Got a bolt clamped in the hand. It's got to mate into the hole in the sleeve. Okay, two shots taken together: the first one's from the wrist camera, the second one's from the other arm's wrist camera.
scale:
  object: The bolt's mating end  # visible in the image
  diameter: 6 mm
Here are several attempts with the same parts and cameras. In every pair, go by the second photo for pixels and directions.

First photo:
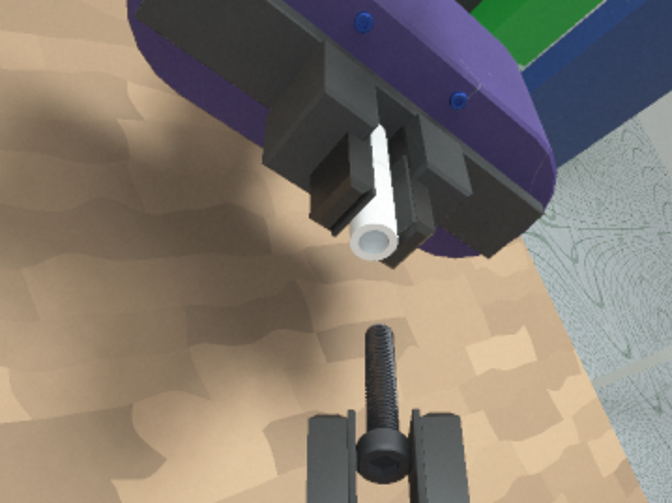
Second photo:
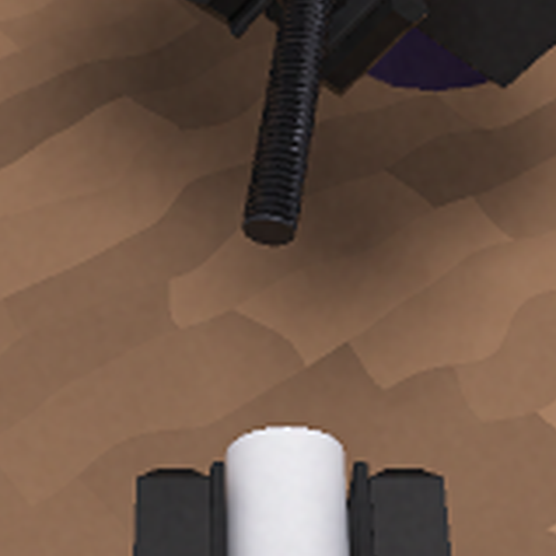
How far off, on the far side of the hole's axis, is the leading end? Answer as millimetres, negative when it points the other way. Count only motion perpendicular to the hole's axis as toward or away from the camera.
2
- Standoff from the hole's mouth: 27 mm

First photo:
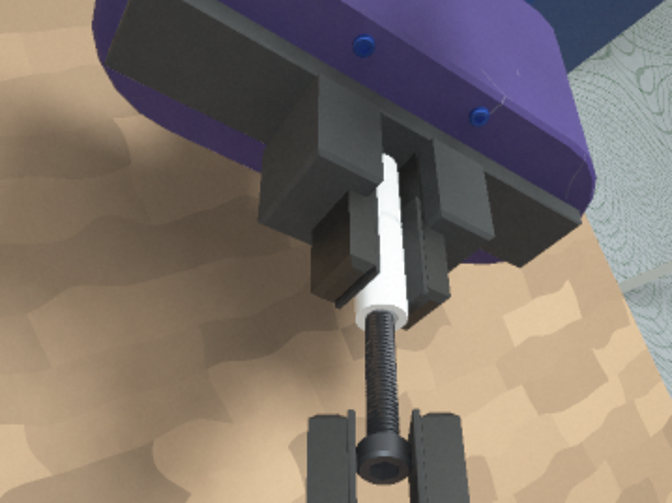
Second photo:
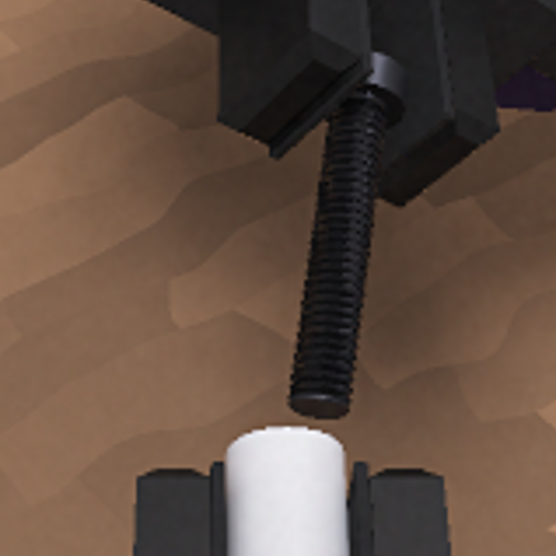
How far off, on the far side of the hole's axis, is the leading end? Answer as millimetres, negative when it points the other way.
-3
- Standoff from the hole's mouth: 3 mm

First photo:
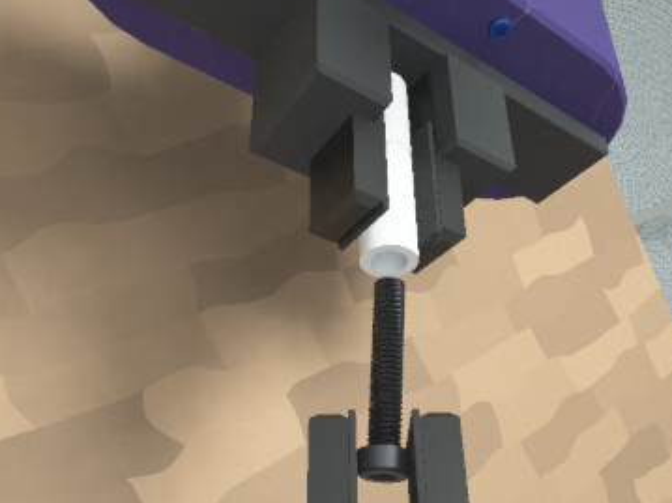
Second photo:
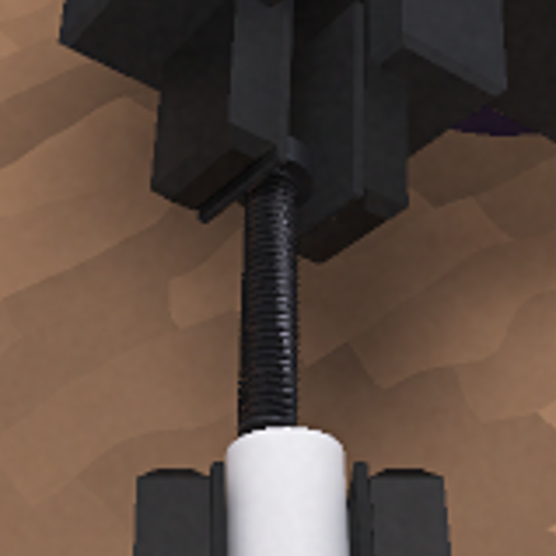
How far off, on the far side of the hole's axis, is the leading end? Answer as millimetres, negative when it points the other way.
2
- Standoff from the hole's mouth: 3 mm

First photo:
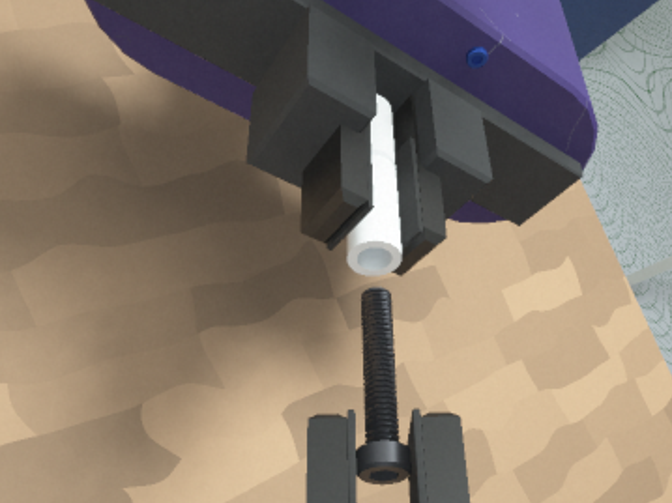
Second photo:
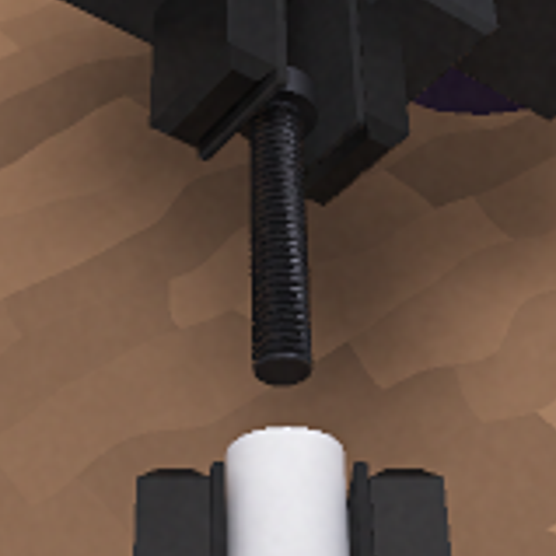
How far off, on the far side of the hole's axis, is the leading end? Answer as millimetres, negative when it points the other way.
0
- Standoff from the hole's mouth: 9 mm
